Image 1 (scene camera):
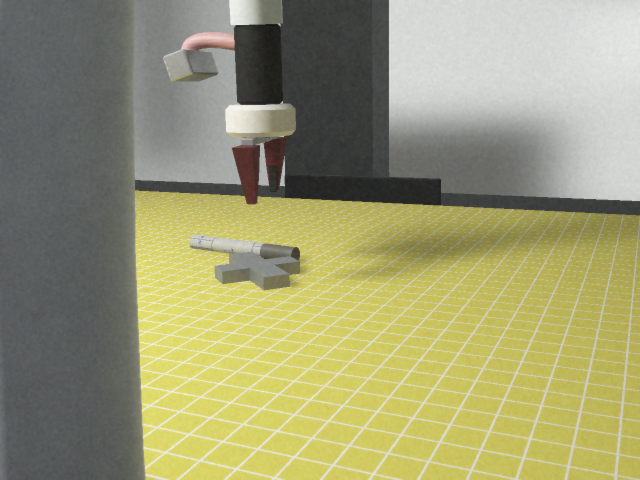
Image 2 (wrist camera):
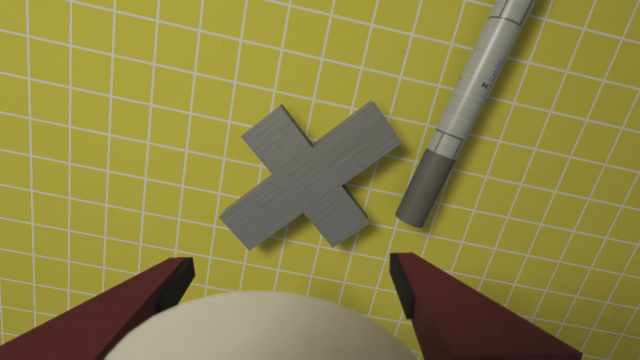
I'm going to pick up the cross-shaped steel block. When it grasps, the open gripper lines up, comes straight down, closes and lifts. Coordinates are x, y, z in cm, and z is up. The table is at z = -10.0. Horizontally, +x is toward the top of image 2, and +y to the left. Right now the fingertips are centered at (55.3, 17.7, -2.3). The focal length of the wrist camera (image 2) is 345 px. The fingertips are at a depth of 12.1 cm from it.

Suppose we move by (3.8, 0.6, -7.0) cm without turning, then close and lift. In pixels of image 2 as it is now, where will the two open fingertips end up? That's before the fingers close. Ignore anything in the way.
(222, 128) and (355, 125)

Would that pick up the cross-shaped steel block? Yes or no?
No

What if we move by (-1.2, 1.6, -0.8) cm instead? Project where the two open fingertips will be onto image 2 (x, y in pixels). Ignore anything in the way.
(163, 282) and (341, 278)

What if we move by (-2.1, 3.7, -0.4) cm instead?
(105, 310) and (285, 306)
